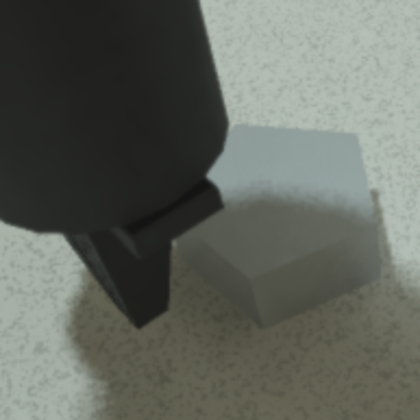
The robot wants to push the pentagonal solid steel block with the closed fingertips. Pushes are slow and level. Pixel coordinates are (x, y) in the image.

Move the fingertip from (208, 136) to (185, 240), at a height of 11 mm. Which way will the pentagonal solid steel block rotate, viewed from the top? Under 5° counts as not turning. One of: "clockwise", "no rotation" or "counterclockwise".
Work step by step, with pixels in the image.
In the image, it goes mostly down.
The center of mass is at (282, 218).
The push's line passes left of the center of mass.
Pushing down, left of the center of mass, turns it counterclockwise.
Answer: counterclockwise
